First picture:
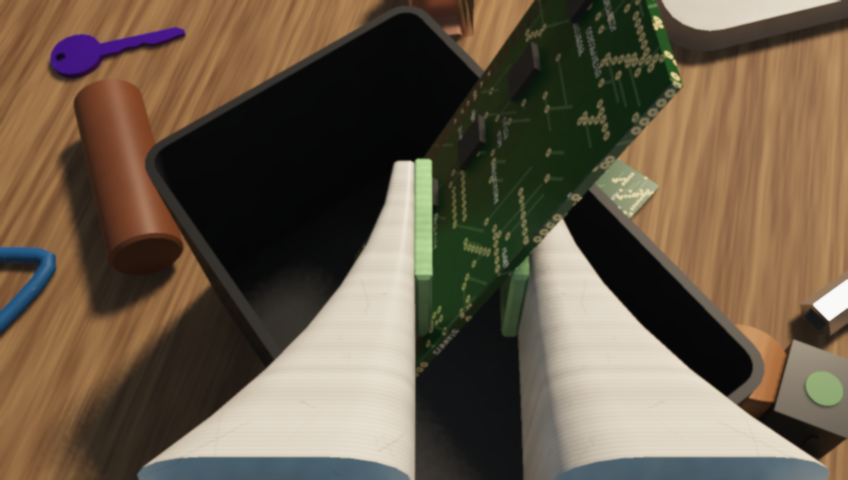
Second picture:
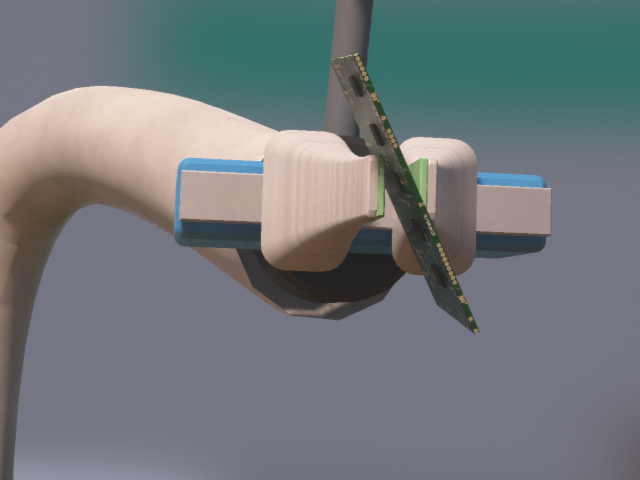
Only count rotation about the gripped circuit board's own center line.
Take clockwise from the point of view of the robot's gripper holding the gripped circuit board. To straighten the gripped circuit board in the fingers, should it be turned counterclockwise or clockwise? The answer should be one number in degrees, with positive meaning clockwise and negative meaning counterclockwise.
-28
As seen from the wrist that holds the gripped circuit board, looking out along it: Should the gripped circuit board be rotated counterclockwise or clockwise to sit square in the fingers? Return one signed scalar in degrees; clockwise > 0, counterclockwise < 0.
-28
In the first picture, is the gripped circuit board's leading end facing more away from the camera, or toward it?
Away
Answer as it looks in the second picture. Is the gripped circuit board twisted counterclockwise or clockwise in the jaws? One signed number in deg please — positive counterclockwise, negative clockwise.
28
